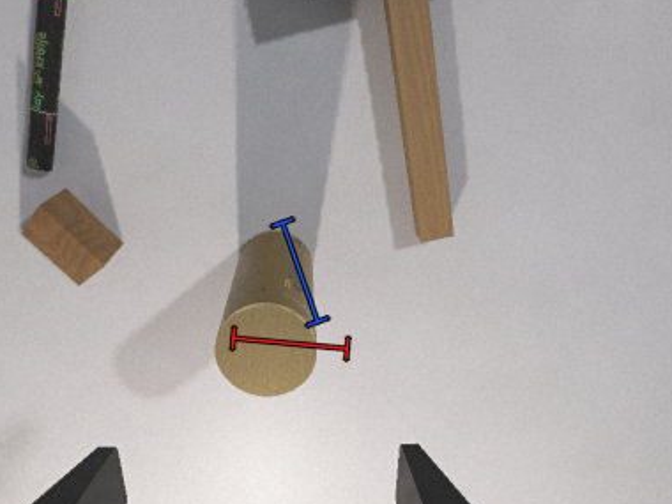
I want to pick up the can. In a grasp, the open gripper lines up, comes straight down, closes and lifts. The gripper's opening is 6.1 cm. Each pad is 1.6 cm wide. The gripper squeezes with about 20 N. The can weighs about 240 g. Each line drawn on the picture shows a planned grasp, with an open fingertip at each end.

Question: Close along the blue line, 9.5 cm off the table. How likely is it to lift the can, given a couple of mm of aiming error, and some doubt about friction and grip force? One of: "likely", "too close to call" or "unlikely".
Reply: unlikely
